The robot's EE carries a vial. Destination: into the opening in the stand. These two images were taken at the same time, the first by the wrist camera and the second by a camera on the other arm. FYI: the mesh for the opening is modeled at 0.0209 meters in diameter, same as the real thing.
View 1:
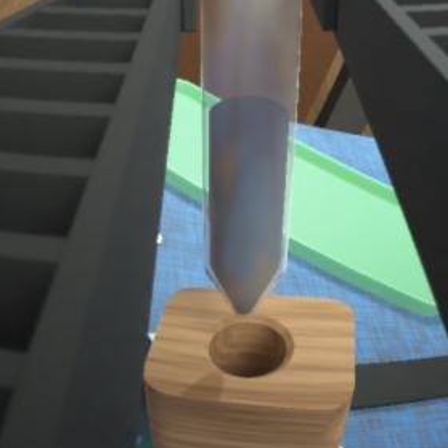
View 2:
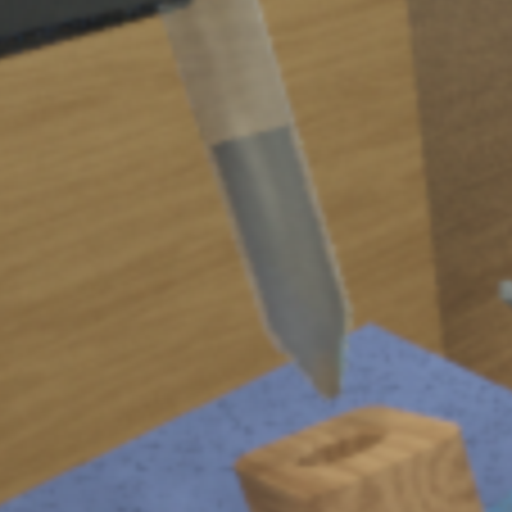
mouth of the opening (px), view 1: (248, 345)
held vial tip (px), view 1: (243, 310)
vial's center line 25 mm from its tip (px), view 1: (245, 243)
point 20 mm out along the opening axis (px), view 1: (250, 296)
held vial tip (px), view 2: (332, 396)
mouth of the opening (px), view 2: (339, 445)
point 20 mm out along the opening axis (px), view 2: (313, 366)
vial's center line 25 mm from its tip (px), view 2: (300, 295)
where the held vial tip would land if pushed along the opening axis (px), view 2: (346, 439)
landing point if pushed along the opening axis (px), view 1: (242, 337)

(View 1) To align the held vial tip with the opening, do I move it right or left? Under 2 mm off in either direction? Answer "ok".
ok

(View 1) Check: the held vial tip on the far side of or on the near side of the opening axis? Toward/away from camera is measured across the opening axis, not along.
far side
